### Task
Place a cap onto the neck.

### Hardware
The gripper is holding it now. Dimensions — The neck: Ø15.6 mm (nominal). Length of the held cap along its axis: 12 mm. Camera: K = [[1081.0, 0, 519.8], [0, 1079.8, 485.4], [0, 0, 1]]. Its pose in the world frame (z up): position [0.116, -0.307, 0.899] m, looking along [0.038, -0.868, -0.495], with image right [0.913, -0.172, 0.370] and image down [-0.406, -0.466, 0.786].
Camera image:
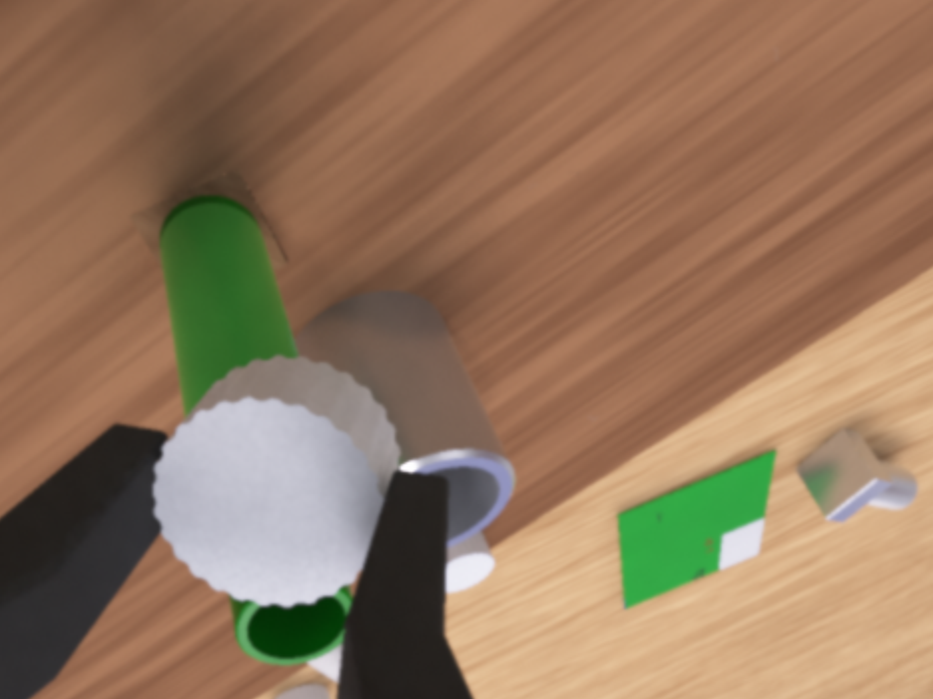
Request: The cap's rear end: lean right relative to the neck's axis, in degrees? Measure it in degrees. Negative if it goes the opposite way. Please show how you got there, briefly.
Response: Leading end at [295, 456]
10 mm back along its center line: [273, 496]
If it were straight, that would be at [312, 517]
The difference has a component of 32.5 px left
At about 10.4 px/mm, that's 32.5 / 10.4 = 3.1 mm
Its rear end leans asin(3.1 / 10) = 18° that way, so its leading end points right
=> -18

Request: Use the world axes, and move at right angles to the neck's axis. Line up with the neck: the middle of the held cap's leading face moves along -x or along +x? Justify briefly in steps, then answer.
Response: Move right ≈ -4.3 mm, along [0.97, -0.24, 0.07]
Move farther from the camera ≈ 32.3 mm, along [-0.25, -0.93, 0.27]
x: -4.3 × 0.97 + 32.3 × -0.25 = -12.2 mm
=> -x

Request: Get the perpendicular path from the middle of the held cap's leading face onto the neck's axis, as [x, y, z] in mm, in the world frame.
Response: [-12.2, -29.1, 8.3]

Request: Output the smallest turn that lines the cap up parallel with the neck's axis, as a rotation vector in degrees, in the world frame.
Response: [21, 13, -4]

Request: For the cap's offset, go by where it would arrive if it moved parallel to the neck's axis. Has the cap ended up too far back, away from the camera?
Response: No

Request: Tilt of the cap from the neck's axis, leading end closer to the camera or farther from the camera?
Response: farther

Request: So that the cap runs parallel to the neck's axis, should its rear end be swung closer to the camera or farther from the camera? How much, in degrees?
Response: farther, 18 degrees

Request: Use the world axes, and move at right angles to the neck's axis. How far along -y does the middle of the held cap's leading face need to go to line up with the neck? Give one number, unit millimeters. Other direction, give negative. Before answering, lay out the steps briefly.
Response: Move right ≈ -4.3 mm, along [0.97, -0.24, 0.07]
Move farther from the camera ≈ 32.3 mm, along [-0.25, -0.93, 0.27]
y: -4.3 × -0.24 + 32.3 × -0.93 = -29.0 mm
=> +29.0

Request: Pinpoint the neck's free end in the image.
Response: [297, 625]

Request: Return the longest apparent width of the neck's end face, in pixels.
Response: 123 px

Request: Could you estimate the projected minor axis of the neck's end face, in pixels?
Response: 82 px

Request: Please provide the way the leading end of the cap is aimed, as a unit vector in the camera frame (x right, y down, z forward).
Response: [0.03, -0.42, 0.91]

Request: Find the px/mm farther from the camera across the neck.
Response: 5.3

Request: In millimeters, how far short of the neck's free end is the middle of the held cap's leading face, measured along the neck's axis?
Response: 6.3 mm

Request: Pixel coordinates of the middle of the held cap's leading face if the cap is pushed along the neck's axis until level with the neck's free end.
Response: [286, 421]
